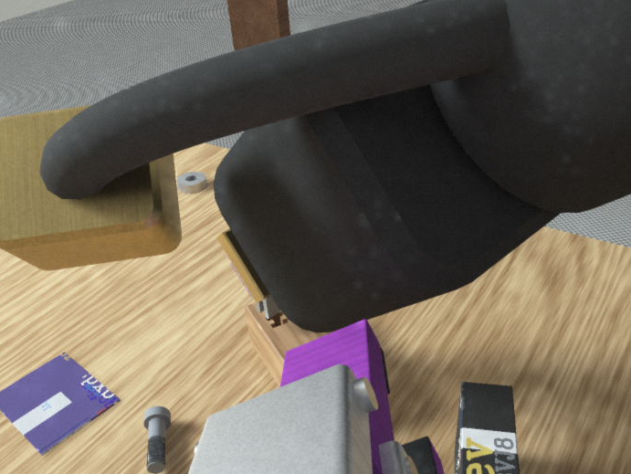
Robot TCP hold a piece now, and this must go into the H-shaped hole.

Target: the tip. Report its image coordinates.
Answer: (269, 310)
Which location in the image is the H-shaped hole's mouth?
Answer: (277, 319)
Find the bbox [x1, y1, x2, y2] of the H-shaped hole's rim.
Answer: [265, 311, 289, 327]
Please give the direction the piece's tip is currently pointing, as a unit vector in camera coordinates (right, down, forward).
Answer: [0.05, 0.77, 0.63]
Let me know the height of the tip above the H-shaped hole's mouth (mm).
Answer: 9 mm
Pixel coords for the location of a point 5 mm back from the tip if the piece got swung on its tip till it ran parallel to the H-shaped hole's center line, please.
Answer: (268, 302)
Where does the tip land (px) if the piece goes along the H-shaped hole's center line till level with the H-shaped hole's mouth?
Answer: (271, 324)
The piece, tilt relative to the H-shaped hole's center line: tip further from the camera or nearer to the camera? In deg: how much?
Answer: Further, 3°
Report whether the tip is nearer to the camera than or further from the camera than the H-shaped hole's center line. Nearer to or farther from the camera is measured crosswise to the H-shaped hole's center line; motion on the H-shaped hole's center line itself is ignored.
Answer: Nearer
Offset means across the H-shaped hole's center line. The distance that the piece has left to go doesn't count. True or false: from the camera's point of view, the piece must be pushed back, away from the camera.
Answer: True
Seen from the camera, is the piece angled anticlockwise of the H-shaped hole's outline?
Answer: Yes
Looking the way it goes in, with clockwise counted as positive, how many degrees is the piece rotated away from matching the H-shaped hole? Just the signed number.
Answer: -16
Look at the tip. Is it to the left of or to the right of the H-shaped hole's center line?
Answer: Left
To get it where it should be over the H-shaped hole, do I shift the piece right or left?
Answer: right
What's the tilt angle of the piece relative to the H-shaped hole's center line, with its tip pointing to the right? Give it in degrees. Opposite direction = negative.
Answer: -1
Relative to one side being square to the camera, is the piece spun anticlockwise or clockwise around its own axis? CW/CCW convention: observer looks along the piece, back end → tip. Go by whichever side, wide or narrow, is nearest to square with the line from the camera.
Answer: Anticlockwise
